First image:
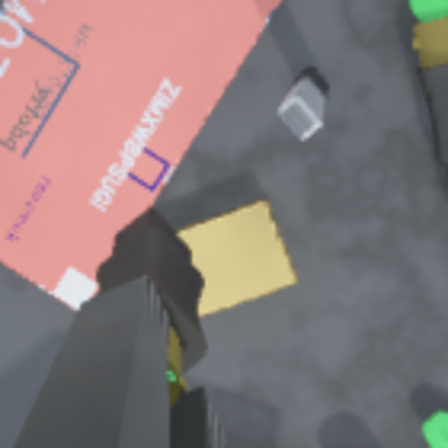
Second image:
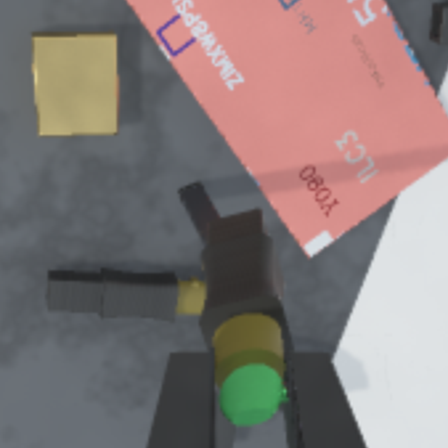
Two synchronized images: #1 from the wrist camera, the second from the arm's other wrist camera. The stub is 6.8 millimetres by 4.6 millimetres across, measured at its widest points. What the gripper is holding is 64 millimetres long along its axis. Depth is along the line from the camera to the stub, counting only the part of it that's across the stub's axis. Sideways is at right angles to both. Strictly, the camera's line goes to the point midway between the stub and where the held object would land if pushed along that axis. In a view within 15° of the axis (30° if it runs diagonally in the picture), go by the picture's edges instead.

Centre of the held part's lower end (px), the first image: (153, 243)
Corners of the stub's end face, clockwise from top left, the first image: (281, 112), (296, 99), (317, 124), (302, 136)
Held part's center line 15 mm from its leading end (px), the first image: (150, 274)

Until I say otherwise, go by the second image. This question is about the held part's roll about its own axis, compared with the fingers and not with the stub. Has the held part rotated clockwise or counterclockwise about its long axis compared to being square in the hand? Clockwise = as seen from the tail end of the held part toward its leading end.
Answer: Counterclockwise
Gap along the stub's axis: 0.12 cm
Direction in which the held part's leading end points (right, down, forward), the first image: [0.00, -0.32, 0.95]

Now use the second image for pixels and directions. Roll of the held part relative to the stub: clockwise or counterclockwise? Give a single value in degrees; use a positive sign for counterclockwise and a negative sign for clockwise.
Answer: -2
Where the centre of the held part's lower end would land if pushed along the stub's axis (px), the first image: (154, 241)
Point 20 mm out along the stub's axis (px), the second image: (307, 407)
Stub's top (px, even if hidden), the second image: (282, 360)
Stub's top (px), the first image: (299, 118)

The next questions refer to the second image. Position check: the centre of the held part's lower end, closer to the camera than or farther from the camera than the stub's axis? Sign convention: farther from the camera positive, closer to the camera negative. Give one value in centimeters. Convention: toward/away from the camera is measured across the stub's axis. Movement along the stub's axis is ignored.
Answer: -3.24

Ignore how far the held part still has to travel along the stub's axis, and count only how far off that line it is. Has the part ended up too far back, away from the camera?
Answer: No
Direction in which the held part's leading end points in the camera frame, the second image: [0.00, -0.55, 0.84]
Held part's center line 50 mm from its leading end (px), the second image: (249, 365)

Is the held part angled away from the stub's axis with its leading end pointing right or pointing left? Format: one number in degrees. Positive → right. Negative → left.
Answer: +11

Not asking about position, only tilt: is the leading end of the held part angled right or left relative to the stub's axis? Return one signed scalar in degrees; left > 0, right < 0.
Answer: -11
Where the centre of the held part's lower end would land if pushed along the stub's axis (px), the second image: (238, 231)
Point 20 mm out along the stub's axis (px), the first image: (295, 128)
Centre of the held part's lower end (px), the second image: (239, 233)

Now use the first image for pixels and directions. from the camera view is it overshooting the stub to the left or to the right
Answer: to the left
